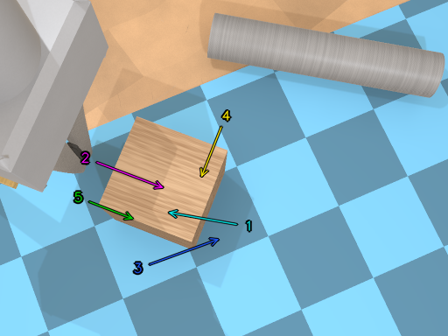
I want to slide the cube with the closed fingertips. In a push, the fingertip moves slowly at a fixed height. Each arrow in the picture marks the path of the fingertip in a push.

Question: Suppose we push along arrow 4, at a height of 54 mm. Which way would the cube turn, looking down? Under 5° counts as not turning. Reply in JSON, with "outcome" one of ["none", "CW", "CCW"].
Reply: {"outcome": "CW"}
